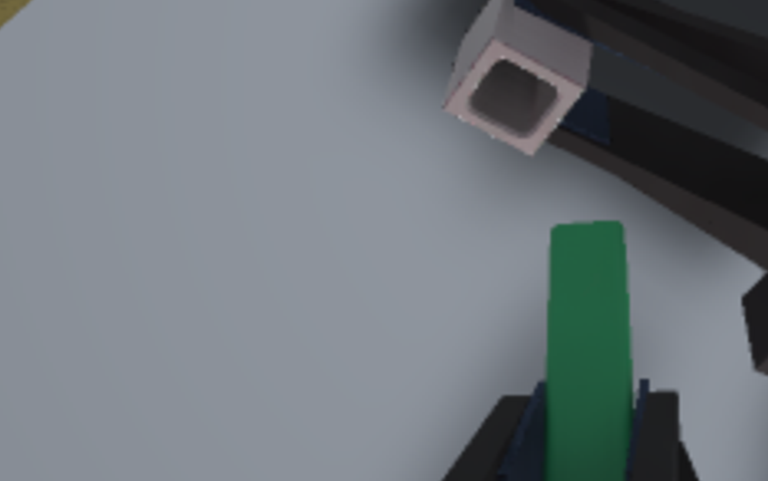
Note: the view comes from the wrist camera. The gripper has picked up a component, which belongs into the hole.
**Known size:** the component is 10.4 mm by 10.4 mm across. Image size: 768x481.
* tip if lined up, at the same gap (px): (493, 184)
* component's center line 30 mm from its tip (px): (591, 416)
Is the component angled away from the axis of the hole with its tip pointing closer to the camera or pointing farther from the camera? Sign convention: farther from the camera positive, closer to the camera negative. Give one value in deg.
1
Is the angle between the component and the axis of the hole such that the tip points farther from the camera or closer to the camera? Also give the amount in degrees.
farther, 1°
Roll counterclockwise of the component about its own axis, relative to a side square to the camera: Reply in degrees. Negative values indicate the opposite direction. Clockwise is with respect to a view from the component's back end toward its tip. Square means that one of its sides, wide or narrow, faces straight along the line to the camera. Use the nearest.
4
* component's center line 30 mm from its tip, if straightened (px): (569, 417)
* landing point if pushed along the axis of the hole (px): (599, 159)
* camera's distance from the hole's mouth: 17.6 cm
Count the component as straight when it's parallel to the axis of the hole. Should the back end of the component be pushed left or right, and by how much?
Left, 5°
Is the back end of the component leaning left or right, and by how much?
Right, 5°
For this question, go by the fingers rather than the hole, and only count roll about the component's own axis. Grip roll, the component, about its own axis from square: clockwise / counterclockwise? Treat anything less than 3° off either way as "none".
none
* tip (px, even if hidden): (589, 247)
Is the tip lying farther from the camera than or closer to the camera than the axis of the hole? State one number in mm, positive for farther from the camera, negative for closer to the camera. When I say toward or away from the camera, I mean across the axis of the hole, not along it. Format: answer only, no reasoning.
8.8
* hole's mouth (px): (512, 99)
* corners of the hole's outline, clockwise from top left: (499, 57), (562, 92), (525, 139), (463, 106)
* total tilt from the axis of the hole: 5°
